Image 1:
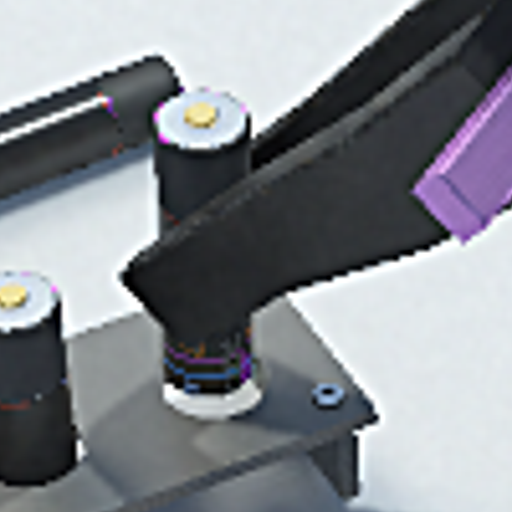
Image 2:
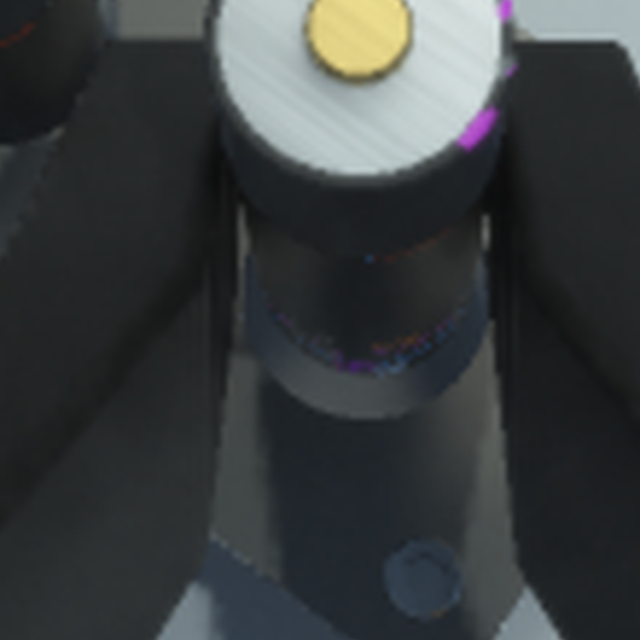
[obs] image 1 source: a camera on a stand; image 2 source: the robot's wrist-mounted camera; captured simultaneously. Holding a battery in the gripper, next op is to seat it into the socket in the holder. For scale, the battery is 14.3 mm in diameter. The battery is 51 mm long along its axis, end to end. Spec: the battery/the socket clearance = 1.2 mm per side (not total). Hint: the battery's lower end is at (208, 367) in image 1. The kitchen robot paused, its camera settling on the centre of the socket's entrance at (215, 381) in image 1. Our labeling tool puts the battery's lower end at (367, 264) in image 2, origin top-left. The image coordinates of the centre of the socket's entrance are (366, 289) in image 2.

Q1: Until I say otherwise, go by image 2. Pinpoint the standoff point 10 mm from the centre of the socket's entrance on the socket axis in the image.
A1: (366, 248)

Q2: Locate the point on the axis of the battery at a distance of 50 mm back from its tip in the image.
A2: (359, 34)

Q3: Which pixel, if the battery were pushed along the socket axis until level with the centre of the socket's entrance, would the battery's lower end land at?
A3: (367, 273)

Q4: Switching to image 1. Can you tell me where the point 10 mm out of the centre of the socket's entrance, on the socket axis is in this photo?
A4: (210, 332)

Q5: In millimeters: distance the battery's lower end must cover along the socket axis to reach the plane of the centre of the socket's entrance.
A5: 2.4 mm

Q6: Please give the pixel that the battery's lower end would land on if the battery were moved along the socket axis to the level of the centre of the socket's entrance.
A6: (209, 379)

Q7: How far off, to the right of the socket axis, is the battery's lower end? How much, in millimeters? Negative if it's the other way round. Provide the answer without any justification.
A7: -0.8

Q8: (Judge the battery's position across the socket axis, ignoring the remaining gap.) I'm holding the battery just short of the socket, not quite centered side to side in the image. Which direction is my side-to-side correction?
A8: Rightward.

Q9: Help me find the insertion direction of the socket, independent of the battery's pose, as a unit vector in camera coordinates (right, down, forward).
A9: [0.07, 0.77, 0.63]

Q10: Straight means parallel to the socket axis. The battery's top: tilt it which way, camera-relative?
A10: Away from the camera.
